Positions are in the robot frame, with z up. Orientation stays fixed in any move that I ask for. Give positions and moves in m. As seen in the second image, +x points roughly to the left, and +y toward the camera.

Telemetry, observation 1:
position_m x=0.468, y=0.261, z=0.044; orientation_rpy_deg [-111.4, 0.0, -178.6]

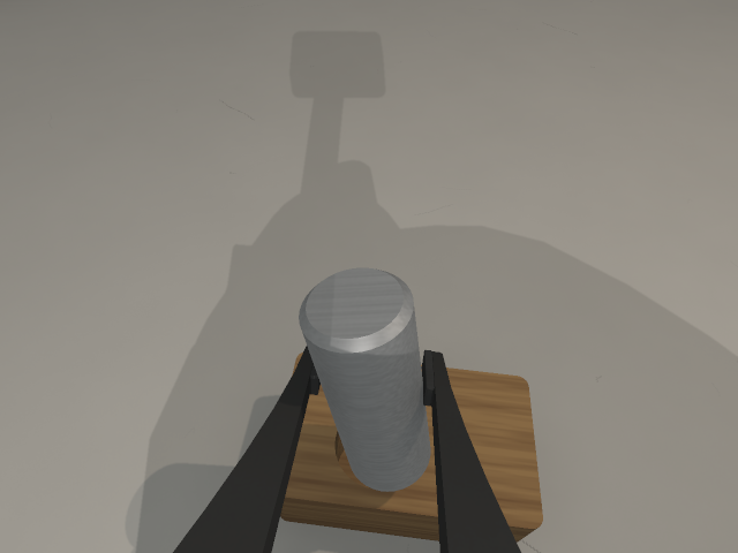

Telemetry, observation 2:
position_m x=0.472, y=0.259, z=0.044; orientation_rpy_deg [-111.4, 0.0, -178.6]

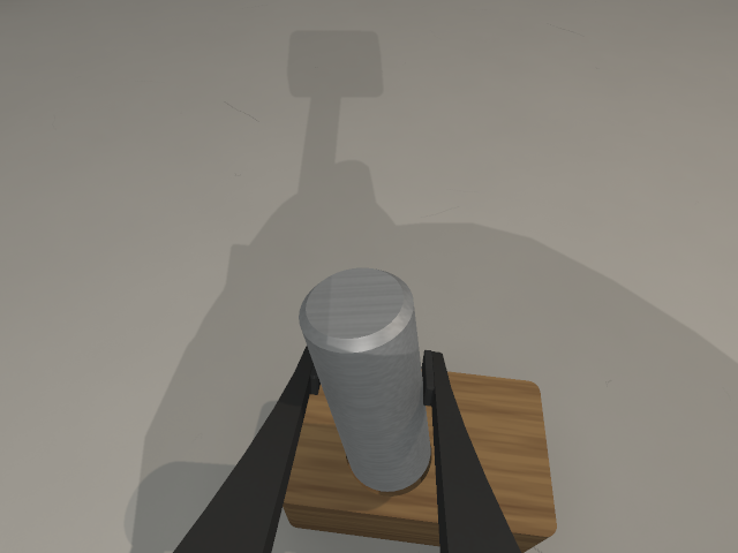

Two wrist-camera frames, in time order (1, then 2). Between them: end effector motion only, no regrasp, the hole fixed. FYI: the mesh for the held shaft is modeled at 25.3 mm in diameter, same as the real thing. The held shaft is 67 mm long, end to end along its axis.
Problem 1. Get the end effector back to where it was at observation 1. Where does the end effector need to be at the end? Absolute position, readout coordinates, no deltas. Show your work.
Now at x=0.472, y=0.259, z=0.044
Move by x=-0.004, y=0.002, z=0.000
x: 0.472 - 0.004 = 0.468
y: 0.259 + 0.002 = 0.261
z: 0.044 + 0.000 = 0.044
=> x=0.468, y=0.261, z=0.044
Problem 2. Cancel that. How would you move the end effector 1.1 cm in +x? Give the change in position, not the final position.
x=0.011, y=0.000, z=0.000
